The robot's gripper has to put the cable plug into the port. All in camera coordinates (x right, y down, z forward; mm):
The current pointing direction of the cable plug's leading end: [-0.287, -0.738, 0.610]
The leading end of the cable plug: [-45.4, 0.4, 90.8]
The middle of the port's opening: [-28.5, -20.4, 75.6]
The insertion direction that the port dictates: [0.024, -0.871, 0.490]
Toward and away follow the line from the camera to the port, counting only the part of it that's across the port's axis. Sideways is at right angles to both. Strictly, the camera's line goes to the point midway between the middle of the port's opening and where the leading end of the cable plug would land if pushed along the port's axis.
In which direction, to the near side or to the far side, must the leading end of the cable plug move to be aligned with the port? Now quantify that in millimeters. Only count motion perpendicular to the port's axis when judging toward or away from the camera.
28.6 mm to the near side
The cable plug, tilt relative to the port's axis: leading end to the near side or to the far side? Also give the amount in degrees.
18° to the far side
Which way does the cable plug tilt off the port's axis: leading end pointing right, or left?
left
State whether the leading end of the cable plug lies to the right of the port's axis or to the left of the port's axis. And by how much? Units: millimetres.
3.1 mm left
